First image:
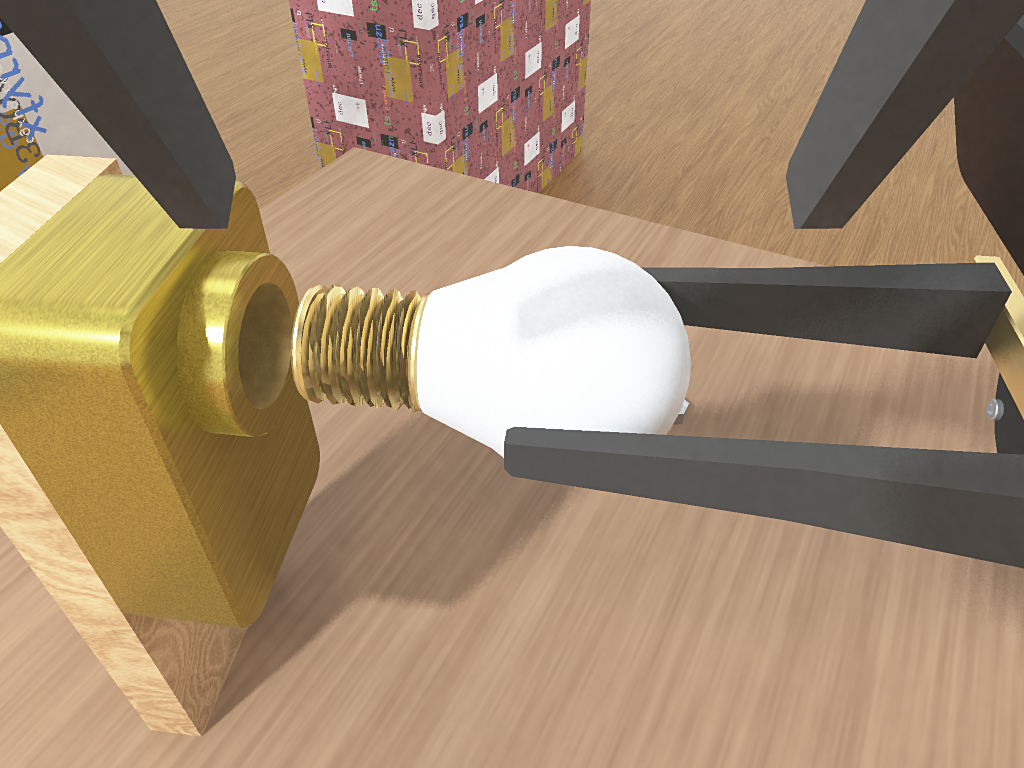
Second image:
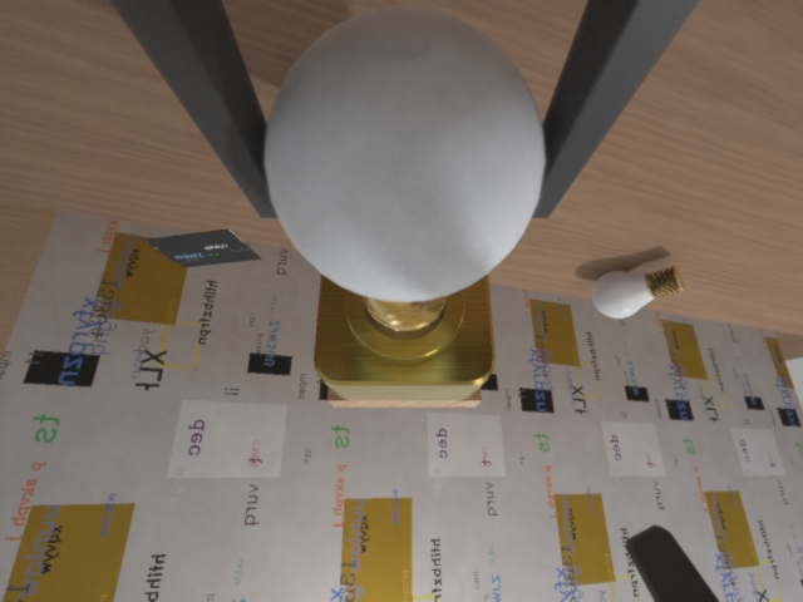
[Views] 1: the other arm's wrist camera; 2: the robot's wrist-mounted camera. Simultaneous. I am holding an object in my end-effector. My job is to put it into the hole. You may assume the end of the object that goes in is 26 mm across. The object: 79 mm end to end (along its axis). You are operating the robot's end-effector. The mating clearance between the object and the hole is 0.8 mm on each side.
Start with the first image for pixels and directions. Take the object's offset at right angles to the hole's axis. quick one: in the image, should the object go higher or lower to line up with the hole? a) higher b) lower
b
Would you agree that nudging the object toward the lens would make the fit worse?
Yes
